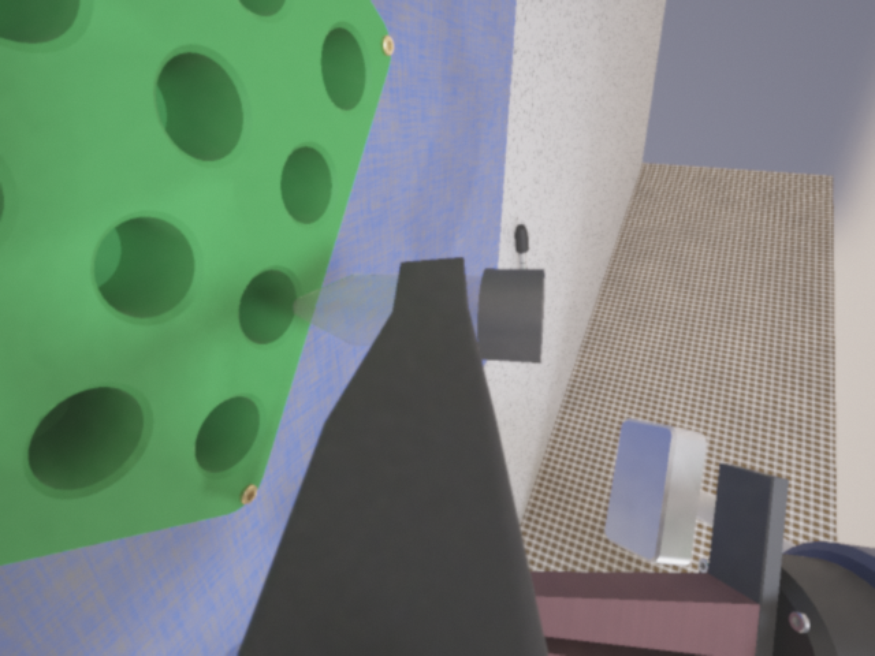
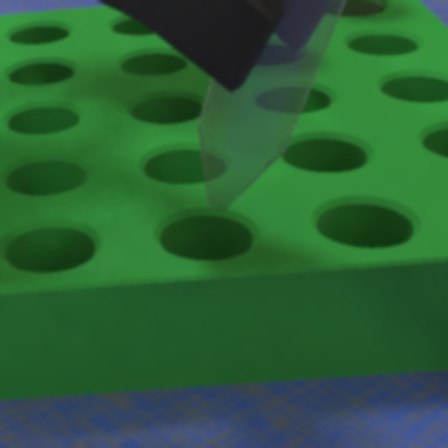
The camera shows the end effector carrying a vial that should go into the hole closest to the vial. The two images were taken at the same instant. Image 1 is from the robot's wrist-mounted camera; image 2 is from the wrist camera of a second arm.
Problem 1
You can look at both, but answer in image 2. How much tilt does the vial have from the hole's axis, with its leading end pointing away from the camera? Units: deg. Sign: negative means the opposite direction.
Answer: 6
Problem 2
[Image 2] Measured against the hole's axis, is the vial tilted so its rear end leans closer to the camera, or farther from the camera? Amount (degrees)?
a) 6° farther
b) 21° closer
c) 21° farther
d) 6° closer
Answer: d
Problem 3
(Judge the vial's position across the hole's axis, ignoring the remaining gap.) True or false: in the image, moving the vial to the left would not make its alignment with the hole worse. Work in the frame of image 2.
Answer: True
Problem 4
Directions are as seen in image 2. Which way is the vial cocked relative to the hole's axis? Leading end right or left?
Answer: Left
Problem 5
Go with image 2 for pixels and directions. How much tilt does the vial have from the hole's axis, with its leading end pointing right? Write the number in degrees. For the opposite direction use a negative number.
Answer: -13
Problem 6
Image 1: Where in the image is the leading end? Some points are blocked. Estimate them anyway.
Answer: [297, 307]
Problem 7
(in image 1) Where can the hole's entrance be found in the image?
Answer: [273, 308]
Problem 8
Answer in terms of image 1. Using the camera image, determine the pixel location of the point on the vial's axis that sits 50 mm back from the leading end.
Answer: [492, 314]
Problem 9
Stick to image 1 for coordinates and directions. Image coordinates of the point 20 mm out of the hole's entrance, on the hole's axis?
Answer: [334, 324]
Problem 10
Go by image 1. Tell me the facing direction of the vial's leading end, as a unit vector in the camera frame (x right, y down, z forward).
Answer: [-0.97, -0.04, 0.24]
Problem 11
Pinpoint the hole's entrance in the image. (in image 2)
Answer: [206, 233]
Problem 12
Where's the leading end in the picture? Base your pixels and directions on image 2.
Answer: [217, 203]
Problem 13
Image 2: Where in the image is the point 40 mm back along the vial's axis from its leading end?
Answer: [287, 7]
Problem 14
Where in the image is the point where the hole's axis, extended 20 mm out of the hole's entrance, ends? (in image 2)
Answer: [212, 142]
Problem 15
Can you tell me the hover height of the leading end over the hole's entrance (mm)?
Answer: 7.1 mm
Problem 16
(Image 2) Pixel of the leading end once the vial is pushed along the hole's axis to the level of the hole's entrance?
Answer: [215, 233]
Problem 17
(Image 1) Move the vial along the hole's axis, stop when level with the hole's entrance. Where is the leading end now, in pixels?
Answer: [277, 302]
